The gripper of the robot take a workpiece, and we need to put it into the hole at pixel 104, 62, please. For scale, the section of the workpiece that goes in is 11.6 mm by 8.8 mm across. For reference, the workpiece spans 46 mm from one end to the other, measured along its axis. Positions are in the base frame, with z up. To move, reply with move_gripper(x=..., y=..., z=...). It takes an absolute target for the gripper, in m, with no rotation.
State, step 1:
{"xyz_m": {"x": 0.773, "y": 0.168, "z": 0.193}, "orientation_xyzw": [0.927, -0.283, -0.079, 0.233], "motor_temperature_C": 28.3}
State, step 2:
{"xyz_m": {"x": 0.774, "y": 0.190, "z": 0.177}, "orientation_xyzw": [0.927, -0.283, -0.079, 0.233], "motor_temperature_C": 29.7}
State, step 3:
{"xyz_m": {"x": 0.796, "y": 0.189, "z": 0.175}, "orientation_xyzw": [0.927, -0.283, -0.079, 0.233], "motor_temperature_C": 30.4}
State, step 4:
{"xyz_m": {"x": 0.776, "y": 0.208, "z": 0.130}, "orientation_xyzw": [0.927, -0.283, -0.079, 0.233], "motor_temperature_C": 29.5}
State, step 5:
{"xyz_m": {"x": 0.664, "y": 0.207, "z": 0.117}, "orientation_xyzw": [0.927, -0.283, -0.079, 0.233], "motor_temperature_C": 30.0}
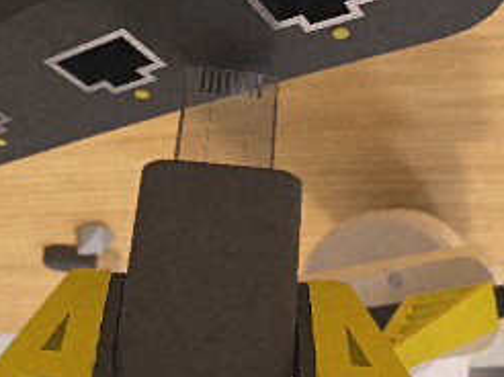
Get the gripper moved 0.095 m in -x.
move_gripper(x=0.569, y=0.207, z=0.117)
